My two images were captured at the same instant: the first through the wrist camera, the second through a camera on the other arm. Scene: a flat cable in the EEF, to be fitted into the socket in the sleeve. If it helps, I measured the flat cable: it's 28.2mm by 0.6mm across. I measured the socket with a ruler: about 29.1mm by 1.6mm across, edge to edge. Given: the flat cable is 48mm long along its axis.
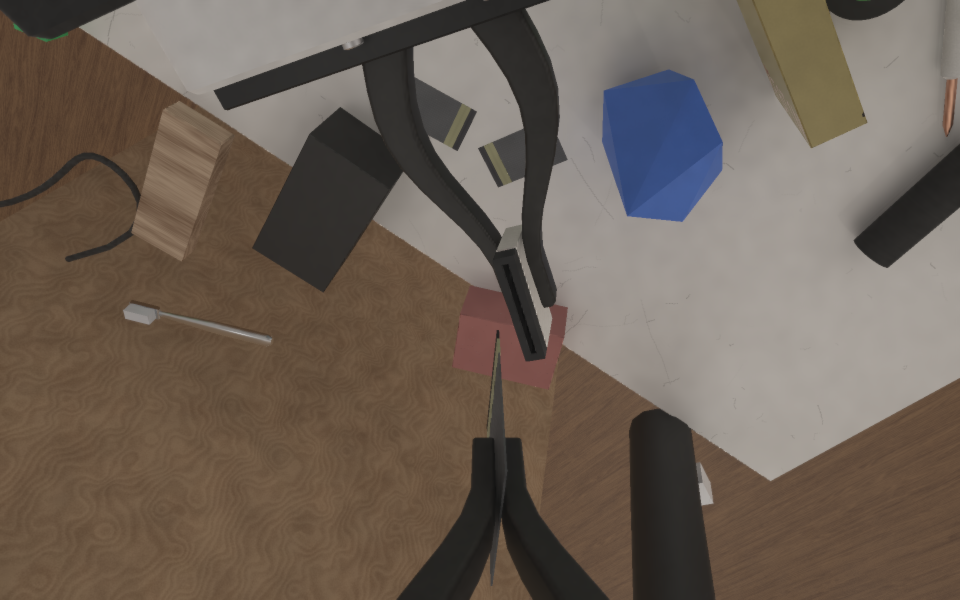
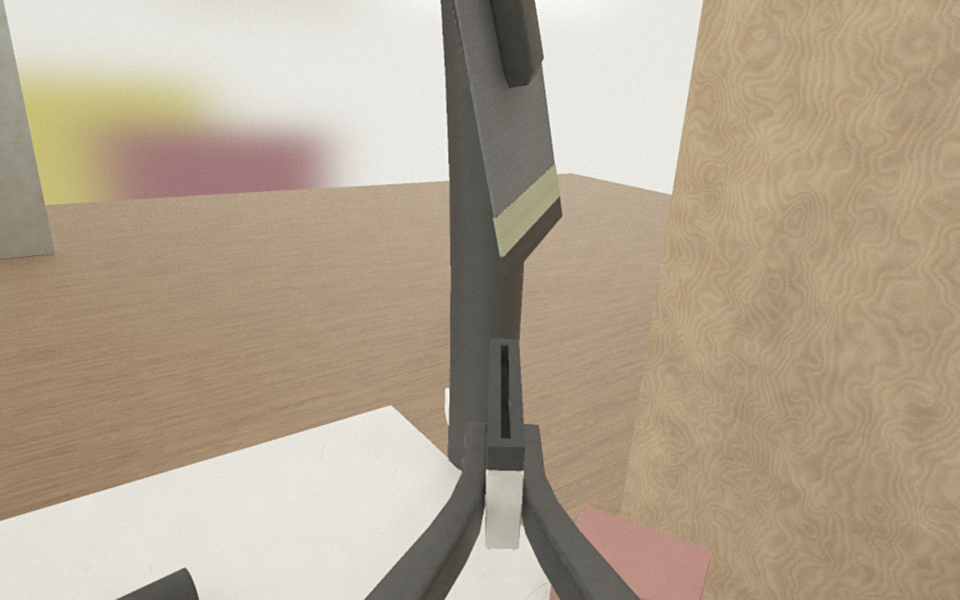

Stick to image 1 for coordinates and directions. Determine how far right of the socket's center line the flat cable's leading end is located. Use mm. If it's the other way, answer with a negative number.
-2.0

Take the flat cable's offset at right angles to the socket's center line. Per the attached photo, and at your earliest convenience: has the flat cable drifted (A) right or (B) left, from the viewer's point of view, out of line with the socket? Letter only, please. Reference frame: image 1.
B

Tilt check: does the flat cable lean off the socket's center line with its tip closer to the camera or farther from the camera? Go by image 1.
Farther

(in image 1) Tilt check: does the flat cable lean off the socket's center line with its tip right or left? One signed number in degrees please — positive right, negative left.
-10

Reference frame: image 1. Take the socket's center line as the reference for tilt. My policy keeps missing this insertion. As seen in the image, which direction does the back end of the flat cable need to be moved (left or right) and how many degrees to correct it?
Left, 10 degrees

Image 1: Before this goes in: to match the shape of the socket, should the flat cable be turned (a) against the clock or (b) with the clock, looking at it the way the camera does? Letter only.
a

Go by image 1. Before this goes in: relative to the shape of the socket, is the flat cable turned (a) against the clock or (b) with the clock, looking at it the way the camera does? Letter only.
b

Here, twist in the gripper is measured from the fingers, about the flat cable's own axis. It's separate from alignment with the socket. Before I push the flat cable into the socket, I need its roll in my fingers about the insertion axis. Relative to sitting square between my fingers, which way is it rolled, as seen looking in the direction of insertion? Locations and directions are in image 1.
Clockwise

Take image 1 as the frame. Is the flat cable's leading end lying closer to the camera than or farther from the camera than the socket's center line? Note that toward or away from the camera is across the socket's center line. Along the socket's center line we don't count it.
Farther

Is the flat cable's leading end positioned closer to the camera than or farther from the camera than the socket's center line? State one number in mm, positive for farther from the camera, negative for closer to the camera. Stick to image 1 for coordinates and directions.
+5.6
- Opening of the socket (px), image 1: (519, 311)
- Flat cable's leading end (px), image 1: (492, 379)
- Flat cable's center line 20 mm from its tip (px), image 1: (494, 431)
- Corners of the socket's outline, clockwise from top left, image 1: (502, 265), (507, 264), (536, 353), (531, 354)
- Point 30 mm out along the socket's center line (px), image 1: (503, 373)
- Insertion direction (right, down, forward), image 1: [0.18, -0.48, 0.86]
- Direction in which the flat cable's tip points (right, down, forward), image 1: [-0.01, -0.45, 0.89]
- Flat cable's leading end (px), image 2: (536, 244)
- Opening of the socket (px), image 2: (505, 385)
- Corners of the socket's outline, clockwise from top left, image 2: (500, 344), (508, 344), (510, 437), (501, 437)
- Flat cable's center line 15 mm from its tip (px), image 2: (523, 157)
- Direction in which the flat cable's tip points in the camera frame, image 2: [0.18, 0.89, 0.42]
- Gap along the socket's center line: 26.2 mm
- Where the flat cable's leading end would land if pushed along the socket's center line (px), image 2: (529, 374)
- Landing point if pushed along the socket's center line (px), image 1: (508, 325)
